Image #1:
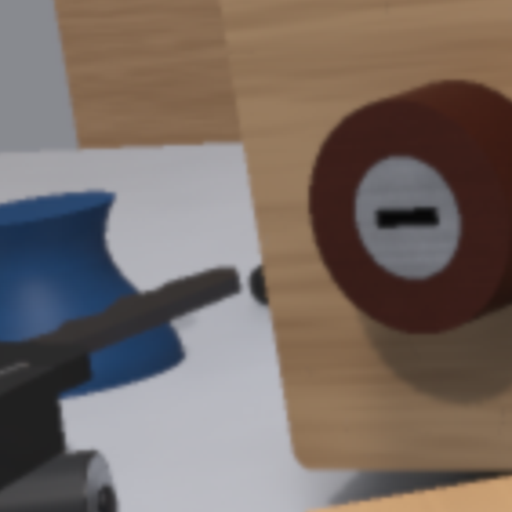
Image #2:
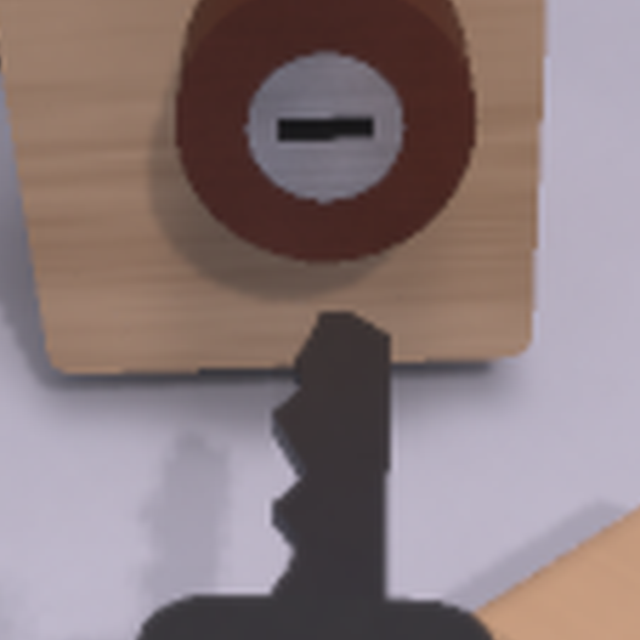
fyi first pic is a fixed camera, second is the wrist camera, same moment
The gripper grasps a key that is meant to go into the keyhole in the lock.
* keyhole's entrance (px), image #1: (407, 217)
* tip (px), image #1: (227, 275)
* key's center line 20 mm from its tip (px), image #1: (111, 322)
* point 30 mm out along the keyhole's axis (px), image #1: (257, 273)
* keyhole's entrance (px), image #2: (325, 129)
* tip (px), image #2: (336, 323)
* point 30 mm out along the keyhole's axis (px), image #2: (328, 295)
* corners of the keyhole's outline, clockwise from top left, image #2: (277, 119), (373, 115), (373, 138), (278, 142)
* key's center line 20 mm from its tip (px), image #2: (326, 483)
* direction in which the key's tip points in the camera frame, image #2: [0.04, -0.67, 0.74]
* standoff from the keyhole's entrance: 36 mm
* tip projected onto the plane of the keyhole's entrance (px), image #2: (331, 117)
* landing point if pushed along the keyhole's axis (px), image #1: (410, 207)
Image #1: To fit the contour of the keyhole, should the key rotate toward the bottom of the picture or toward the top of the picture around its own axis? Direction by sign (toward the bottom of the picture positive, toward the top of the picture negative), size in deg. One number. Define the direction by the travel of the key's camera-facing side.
-3
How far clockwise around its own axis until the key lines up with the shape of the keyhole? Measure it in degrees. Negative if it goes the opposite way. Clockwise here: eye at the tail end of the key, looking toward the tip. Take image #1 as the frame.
-3
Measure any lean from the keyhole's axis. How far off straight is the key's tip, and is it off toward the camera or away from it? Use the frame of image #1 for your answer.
3°, toward the camera
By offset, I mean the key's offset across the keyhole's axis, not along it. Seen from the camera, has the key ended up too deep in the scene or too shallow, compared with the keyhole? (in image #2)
Too shallow
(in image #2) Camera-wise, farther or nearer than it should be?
Nearer
